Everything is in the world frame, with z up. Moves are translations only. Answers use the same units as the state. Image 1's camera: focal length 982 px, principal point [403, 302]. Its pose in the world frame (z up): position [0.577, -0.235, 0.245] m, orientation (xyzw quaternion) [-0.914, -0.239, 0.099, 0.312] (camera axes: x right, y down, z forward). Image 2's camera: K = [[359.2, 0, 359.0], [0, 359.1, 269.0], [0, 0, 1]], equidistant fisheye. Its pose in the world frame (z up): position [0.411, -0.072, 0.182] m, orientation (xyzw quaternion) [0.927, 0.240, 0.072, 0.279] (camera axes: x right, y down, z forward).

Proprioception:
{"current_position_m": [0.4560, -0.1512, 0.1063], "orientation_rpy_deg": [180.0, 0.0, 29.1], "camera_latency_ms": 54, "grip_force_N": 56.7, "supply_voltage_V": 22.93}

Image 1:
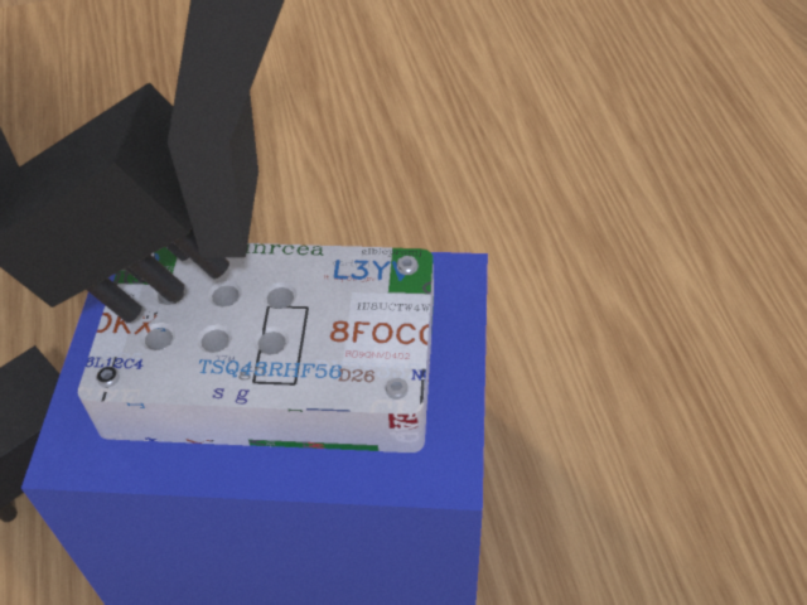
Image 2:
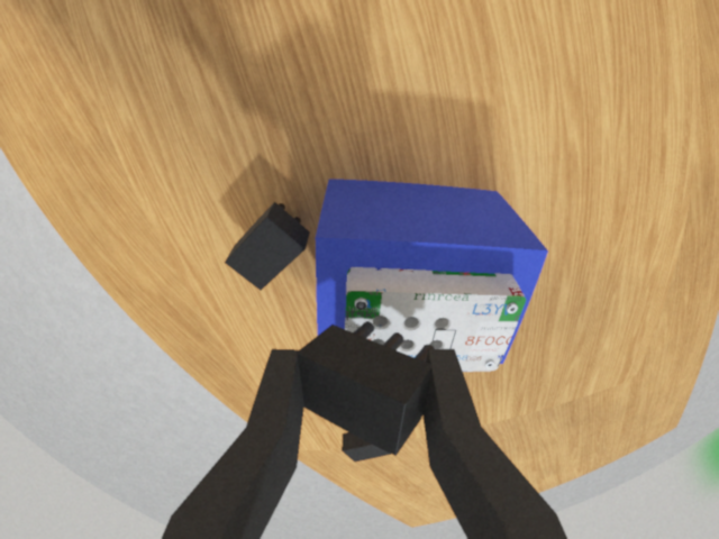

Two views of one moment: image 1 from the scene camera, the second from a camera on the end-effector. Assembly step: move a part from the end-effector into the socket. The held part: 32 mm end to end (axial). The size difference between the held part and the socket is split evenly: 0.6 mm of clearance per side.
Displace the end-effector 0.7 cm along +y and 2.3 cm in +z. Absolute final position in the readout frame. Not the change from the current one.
[0.4560, -0.1442, 0.1293]

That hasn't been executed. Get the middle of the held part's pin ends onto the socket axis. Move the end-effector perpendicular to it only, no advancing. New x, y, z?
[0.4627, -0.1506, 0.1063]

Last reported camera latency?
54 ms
